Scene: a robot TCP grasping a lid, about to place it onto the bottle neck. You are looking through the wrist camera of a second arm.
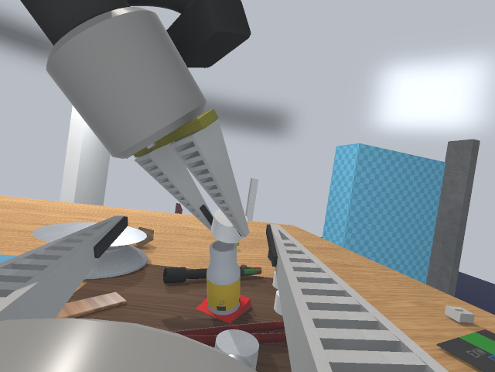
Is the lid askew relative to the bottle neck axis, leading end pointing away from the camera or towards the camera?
Away
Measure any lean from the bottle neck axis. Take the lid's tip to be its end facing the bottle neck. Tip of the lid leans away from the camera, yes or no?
Yes
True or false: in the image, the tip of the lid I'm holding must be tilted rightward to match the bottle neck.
True
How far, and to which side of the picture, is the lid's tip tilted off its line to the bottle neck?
12.3° to the left
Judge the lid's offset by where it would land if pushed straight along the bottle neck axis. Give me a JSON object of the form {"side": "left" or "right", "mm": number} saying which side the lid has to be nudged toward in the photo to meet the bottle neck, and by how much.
{"side": "left", "mm": 3.0}
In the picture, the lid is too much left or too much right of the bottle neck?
Too much right
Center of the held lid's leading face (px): (227, 232)
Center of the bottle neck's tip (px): (223, 245)
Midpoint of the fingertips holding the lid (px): (230, 233)
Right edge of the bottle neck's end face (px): (236, 245)
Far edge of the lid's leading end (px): (227, 223)
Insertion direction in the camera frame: [-0.02, 0.96, 0.26]
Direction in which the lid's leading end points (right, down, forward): [-0.24, 0.87, 0.43]
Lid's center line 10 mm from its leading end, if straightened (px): (227, 220)
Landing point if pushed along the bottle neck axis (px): (227, 245)
